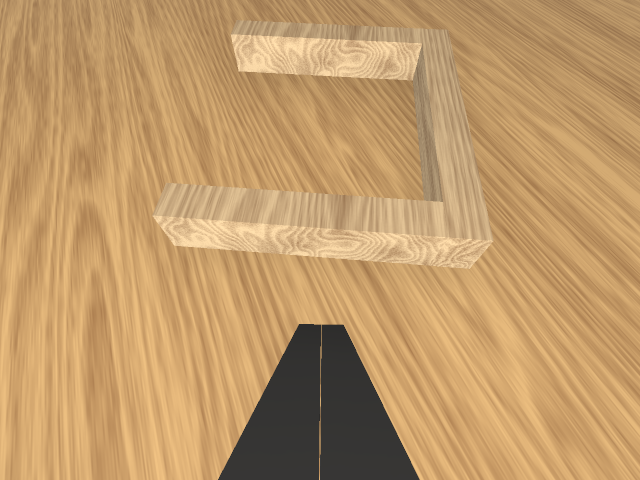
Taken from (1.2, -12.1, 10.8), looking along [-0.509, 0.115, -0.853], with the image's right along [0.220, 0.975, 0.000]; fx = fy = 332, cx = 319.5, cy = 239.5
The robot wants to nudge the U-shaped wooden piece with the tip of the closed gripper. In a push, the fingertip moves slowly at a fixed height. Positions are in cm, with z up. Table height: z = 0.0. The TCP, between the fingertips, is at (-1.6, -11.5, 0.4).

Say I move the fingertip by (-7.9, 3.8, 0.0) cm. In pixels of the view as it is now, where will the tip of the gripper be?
(365, 144)

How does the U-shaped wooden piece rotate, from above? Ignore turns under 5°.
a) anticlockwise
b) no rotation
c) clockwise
b
